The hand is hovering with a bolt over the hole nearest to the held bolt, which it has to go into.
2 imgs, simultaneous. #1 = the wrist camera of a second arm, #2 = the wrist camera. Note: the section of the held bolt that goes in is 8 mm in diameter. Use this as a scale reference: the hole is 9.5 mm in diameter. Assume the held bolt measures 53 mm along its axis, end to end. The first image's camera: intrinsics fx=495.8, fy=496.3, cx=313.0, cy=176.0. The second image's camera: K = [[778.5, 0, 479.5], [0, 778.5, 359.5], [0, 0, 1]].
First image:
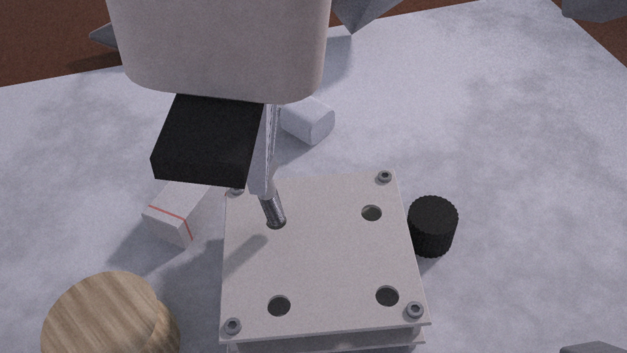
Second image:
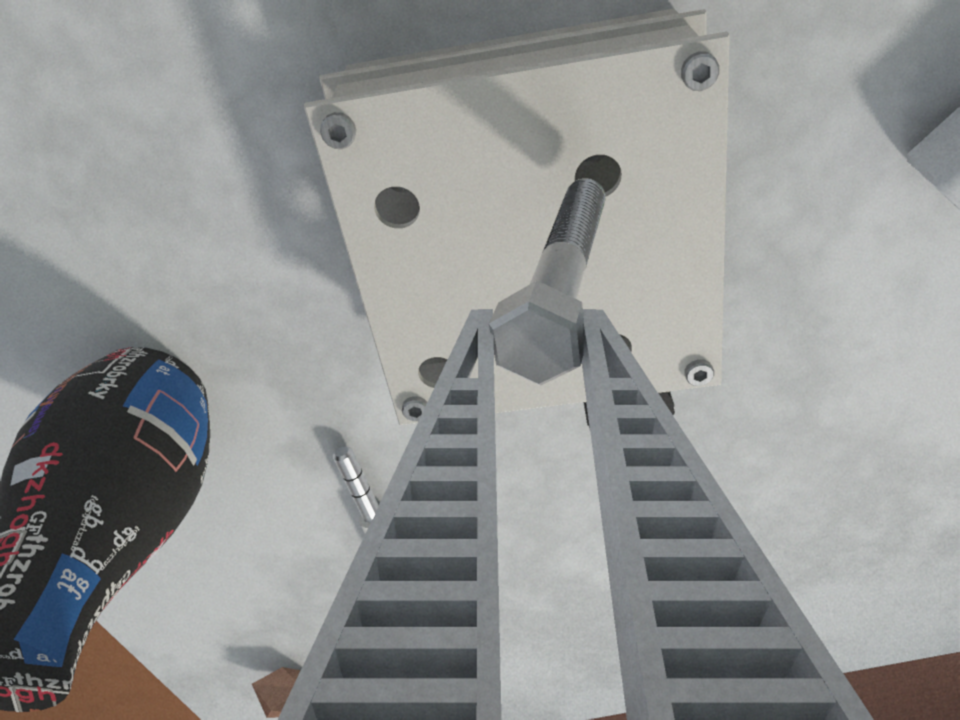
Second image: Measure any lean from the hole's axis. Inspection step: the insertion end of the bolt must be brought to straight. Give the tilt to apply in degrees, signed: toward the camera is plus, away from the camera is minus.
5°
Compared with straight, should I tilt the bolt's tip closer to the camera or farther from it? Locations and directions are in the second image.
Closer to the camera.
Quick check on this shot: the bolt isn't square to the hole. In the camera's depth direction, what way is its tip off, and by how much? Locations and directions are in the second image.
Away from the camera, 5°
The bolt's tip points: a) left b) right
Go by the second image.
b
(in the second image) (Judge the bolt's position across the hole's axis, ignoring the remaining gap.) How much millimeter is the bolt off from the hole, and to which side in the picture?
3.3 mm to the left
